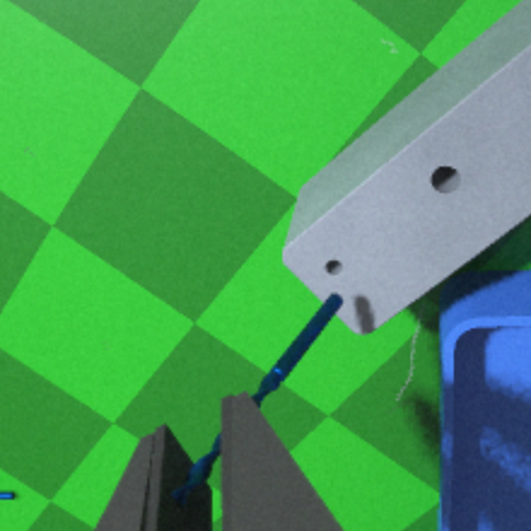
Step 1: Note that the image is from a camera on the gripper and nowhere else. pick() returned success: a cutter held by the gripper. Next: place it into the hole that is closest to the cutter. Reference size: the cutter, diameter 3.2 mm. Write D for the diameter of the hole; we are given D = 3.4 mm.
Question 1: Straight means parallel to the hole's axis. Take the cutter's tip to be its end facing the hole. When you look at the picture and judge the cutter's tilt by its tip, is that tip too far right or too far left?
The tip is too far right.
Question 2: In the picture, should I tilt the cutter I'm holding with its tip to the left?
Yes
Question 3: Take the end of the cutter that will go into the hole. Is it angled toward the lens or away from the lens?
Toward the lens
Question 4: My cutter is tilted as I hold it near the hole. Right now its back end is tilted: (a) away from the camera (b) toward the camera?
a
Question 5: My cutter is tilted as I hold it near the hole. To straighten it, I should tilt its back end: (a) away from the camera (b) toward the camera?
b
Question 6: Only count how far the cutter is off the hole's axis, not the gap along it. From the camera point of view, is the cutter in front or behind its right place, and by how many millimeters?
Behind, 2.1 mm
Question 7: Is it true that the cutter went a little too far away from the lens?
Yes
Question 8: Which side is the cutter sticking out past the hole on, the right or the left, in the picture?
right
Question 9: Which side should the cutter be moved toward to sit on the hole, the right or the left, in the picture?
left
